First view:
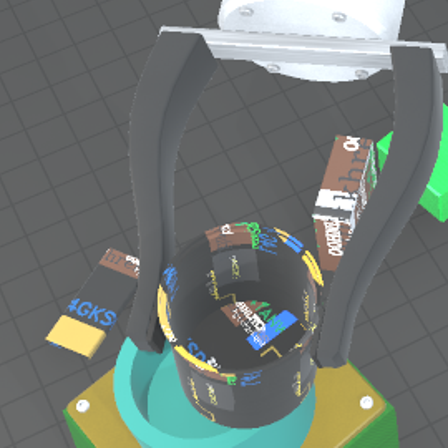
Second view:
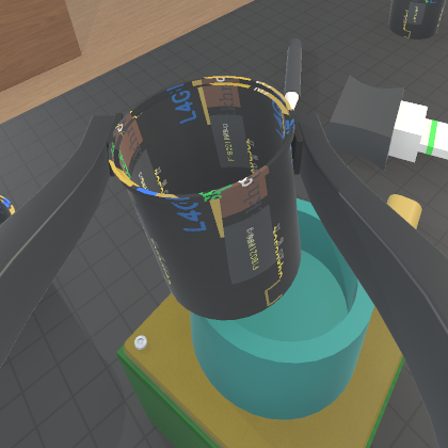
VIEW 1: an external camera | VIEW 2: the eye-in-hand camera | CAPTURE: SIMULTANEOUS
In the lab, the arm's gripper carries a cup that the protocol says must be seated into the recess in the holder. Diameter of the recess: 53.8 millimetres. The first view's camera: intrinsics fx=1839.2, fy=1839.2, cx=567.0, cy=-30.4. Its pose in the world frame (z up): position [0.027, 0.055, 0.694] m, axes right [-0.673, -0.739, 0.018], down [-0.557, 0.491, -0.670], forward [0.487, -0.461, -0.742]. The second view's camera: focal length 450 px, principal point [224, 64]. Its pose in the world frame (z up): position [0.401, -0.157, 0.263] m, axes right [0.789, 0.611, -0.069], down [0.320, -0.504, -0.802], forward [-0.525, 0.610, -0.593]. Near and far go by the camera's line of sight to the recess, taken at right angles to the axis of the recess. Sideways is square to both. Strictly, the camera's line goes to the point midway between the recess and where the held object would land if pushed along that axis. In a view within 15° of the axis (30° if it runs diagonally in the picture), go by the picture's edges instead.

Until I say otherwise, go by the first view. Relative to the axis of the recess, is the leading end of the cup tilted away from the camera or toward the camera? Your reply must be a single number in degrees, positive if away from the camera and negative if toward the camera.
+7.3
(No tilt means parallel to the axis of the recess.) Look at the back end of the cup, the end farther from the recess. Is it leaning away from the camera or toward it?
Toward it
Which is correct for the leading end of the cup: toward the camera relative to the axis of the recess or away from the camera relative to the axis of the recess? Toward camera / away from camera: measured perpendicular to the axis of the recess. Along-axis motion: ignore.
Toward
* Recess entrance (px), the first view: [204, 367]
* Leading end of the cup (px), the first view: [248, 363]
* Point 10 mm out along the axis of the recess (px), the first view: [197, 355]
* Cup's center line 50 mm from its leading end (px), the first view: [241, 303]
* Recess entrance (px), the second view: [280, 264]
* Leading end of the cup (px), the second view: [231, 251]
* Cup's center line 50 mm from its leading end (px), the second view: [204, 141]
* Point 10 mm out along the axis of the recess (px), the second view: [283, 245]
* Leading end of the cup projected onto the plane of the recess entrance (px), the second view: [230, 265]
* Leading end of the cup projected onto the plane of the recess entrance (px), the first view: [253, 371]
